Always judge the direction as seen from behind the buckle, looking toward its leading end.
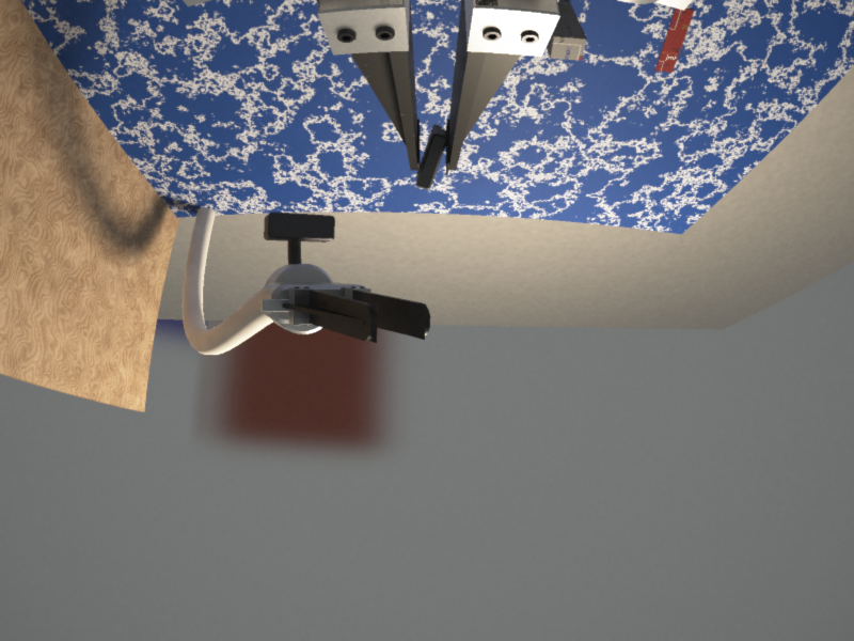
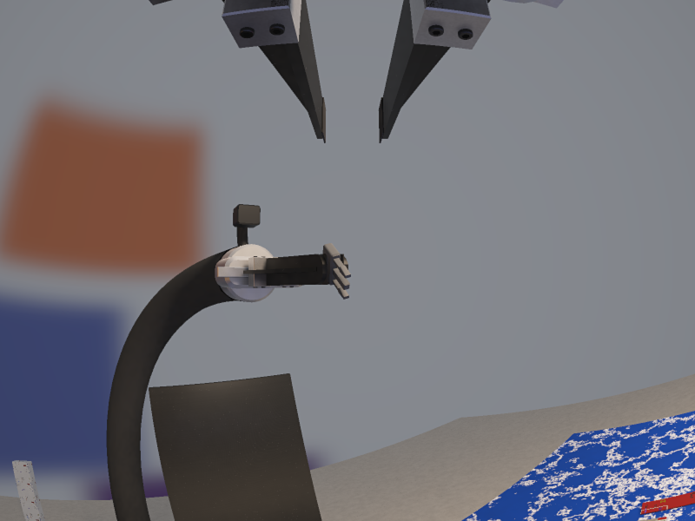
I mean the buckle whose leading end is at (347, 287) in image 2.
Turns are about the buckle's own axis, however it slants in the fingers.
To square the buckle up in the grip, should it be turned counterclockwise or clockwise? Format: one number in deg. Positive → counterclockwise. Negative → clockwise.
18
